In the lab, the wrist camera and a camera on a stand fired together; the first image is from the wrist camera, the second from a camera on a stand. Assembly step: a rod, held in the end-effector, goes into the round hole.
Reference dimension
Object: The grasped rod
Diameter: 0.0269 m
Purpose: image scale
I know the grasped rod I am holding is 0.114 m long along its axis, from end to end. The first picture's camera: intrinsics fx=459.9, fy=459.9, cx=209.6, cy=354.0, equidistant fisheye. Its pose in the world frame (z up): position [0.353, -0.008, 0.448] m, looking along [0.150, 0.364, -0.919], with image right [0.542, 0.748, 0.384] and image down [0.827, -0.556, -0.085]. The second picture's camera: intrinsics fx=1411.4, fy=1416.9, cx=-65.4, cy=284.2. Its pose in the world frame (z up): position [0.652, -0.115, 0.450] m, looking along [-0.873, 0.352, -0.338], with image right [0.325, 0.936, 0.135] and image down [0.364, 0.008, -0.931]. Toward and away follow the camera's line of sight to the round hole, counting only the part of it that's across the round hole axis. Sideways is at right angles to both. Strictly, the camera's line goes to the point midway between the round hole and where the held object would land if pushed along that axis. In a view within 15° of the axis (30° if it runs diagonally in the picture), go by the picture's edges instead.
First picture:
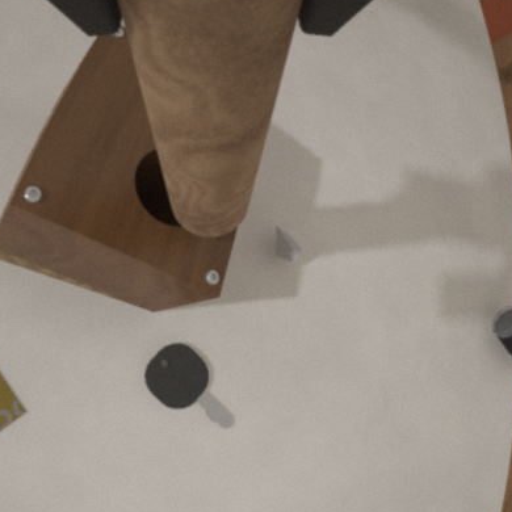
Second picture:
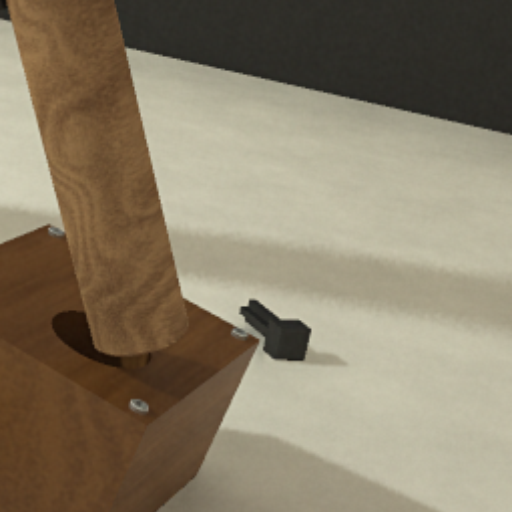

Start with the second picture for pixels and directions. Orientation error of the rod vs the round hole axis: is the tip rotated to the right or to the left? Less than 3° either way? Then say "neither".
right
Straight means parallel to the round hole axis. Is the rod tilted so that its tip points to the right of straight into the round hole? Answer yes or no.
yes
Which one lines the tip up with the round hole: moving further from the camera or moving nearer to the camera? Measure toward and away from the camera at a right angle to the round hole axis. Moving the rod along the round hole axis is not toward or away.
further
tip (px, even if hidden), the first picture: (210, 201)
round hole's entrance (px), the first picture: (173, 186)
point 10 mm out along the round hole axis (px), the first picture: (187, 176)
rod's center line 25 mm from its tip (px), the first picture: (210, 174)
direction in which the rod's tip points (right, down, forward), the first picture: [0.00, 0.00, 1.00]
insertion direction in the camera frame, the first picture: [-0.55, 0.02, 0.83]
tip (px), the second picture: (141, 337)
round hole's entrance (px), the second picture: (101, 338)
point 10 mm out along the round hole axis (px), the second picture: (113, 309)
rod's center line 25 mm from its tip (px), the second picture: (121, 254)
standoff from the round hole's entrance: 8.1 mm
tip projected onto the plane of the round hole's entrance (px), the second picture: (131, 361)
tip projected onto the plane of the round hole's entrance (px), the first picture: (197, 207)
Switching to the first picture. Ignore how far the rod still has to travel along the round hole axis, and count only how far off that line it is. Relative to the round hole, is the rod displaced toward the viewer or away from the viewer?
Away from the viewer
